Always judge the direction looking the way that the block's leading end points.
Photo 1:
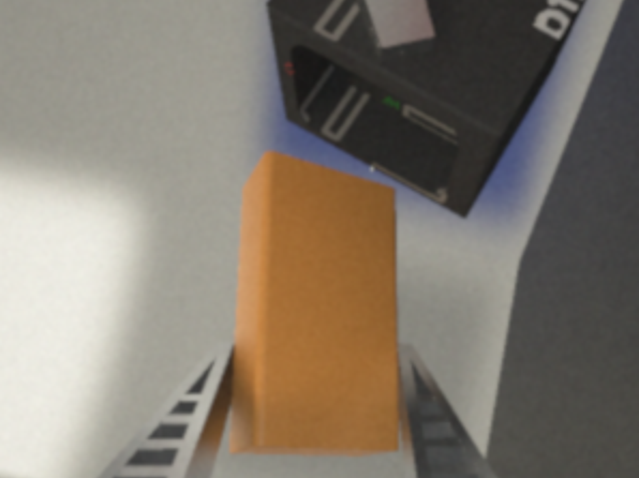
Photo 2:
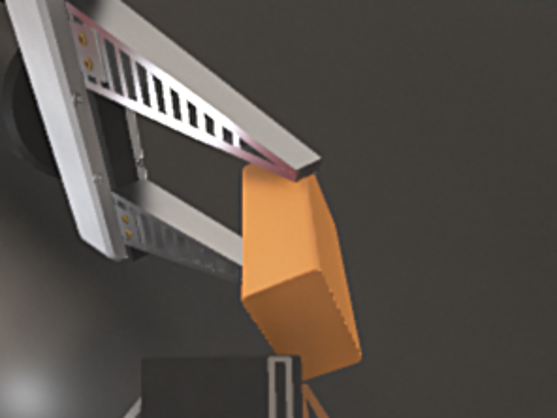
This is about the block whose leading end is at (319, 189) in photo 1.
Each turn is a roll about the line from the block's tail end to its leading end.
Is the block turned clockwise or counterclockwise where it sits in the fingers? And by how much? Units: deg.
clockwise, 26°

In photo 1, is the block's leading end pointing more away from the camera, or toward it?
away

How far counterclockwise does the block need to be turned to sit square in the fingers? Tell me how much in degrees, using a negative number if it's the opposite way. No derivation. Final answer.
26
